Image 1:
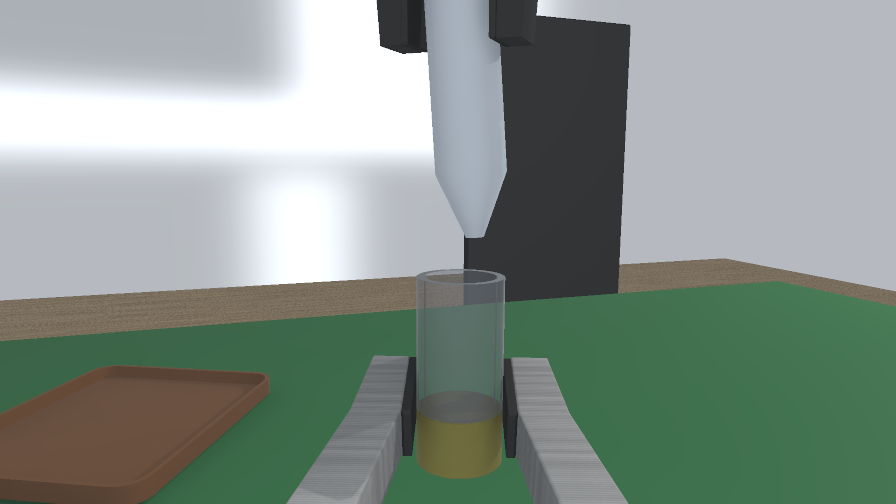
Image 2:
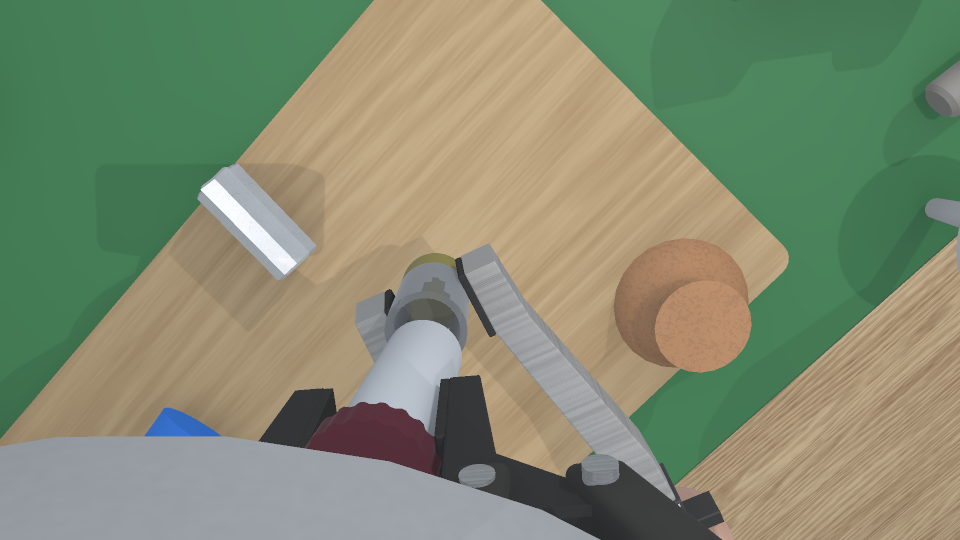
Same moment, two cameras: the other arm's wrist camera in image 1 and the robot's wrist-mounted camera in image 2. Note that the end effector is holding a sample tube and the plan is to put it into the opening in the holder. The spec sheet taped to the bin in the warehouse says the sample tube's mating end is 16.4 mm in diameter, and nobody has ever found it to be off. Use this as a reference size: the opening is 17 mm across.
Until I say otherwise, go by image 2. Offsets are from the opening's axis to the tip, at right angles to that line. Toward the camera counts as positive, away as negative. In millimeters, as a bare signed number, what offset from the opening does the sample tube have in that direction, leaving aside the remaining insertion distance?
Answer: 2.6

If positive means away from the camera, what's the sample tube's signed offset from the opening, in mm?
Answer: -2.6 mm

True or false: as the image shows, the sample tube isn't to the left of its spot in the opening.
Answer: True

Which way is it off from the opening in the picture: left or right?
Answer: Right

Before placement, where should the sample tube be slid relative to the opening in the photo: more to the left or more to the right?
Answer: It should be slid more to the left.

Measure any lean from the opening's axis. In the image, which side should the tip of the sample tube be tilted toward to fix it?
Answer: Left
